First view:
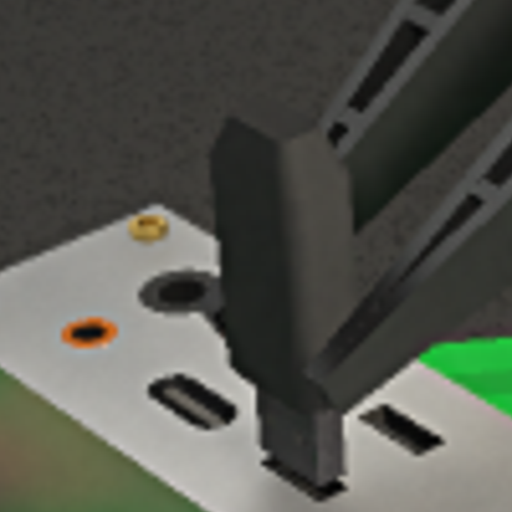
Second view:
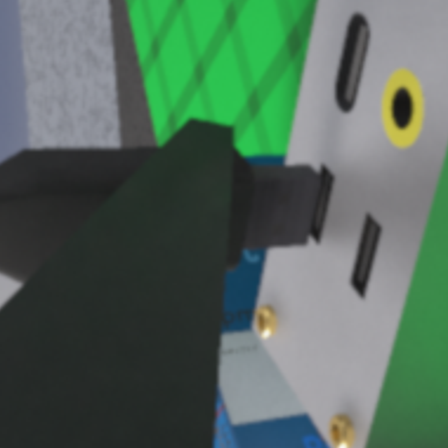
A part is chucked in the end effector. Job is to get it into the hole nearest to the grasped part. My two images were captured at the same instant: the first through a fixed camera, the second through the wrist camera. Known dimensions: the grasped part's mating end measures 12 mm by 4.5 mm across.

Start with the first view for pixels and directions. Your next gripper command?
It's lined up and straight, so push it straight in.
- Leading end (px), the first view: (303, 461)
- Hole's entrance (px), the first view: (303, 475)
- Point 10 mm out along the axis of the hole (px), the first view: (298, 406)
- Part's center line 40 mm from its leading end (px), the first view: (279, 176)
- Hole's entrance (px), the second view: (320, 204)
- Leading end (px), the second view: (309, 205)
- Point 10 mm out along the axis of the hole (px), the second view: (260, 207)
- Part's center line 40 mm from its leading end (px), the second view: (39, 217)
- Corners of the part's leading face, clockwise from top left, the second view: (310, 163), (323, 177), (308, 246), (296, 231)
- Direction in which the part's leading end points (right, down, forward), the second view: [0.86, -0.05, 0.51]
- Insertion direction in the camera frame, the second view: [0.86, -0.05, 0.51]
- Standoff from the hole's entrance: 1.9 mm
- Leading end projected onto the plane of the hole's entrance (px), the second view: (320, 204)
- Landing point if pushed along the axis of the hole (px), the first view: (304, 474)

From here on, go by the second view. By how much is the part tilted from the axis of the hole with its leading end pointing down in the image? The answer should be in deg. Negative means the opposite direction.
0
